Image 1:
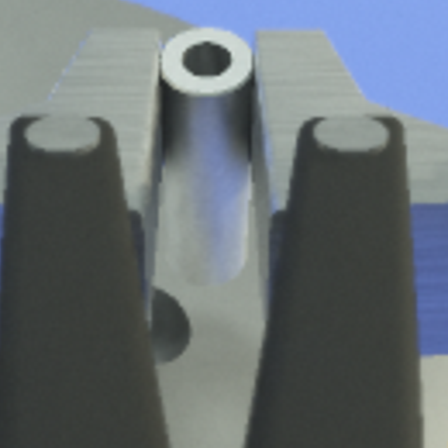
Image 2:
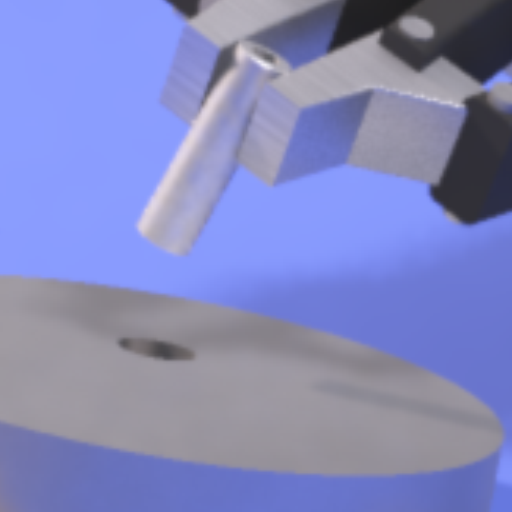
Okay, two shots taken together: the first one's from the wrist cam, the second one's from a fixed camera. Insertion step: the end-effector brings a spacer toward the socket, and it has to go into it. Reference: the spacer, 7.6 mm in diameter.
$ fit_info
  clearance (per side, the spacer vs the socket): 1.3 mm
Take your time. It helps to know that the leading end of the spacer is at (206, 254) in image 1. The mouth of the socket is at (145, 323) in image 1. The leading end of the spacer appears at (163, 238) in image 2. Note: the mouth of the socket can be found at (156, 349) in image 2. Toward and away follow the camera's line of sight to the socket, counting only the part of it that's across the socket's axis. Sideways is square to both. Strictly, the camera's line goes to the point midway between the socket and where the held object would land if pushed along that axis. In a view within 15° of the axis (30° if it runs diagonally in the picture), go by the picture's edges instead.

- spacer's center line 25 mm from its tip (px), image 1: (206, 78)
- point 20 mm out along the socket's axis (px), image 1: (212, 216)
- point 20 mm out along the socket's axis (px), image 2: (184, 194)
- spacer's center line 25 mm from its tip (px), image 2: (258, 70)
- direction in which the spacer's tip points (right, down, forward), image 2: [-0.48, 0.85, 0.22]
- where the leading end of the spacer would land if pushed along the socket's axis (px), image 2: (144, 345)
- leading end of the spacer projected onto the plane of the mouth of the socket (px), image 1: (160, 323)
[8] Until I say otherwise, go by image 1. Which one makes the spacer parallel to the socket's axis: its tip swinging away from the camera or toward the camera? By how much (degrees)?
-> toward, 10.6°
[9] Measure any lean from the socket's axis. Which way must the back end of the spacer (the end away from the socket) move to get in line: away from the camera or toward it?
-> Away from the camera
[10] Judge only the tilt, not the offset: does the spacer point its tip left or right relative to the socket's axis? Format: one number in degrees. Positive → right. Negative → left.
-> 17.6
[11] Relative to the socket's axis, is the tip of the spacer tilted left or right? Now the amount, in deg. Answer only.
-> right, 17.6°
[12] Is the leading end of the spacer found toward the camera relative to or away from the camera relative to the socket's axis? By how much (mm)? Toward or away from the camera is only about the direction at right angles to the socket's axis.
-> away, 1.0 mm
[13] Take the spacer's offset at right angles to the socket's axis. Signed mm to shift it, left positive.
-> 1.4 mm
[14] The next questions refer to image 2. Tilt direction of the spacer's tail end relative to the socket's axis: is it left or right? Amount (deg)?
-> right, 18.4°
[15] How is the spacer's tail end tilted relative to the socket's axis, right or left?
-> right
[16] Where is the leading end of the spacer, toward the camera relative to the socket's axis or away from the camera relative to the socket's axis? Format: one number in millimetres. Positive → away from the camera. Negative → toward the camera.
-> 0.6
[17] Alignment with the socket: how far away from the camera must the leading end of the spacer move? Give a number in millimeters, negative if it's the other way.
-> -0.6
